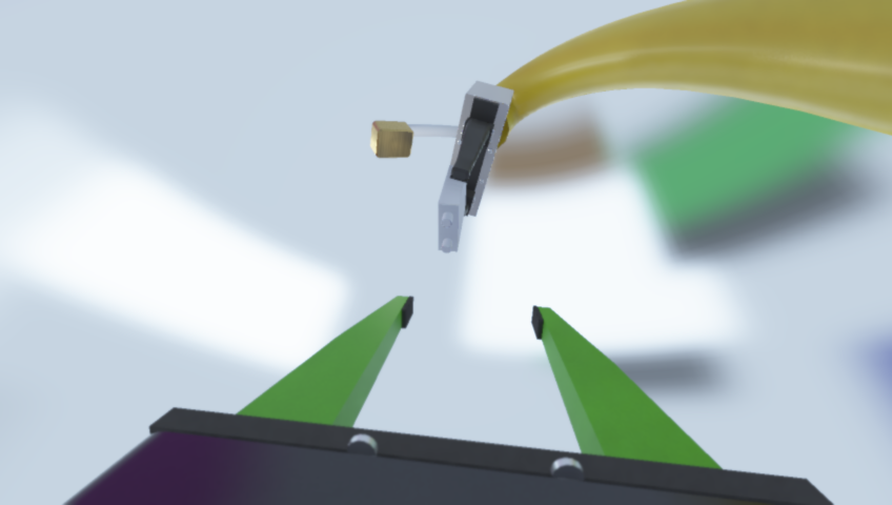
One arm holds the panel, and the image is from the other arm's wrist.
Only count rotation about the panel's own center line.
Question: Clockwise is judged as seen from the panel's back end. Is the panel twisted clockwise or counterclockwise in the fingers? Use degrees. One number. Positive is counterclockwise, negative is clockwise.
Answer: -10.6

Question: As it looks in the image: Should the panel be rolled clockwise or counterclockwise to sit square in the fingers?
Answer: Clockwise

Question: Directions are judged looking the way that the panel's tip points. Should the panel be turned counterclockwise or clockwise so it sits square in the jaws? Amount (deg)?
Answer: 10.6° counterclockwise
